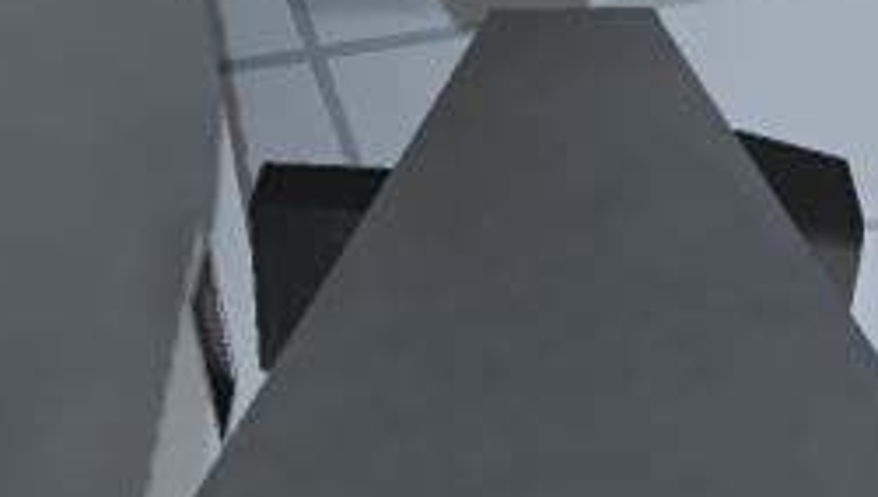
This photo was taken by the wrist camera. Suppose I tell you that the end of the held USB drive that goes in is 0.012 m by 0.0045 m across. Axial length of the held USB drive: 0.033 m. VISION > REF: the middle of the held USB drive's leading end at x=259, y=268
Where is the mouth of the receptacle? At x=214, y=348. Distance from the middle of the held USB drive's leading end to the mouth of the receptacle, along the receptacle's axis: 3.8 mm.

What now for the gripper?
Tilt the held USB drive's rear end 3 degrees toward the top of the picture, pivoting on its leading end. Roll it 9 degrees anticlockwise, as seen from its rear end. Shift the held USB drive 4.6 mm toward the bottom of the picture and 5.7 mm further from the camera. Then slide it straight in.

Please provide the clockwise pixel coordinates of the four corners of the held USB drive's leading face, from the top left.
x=261, y=158, x=270, y=326, x=258, y=375, x=247, y=203

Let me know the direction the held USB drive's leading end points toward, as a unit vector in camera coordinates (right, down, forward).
[-1.00, -0.05, 0.01]

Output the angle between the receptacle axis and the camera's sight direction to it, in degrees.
77 degrees

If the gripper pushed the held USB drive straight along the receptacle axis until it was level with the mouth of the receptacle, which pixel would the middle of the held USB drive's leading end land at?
x=194, y=268
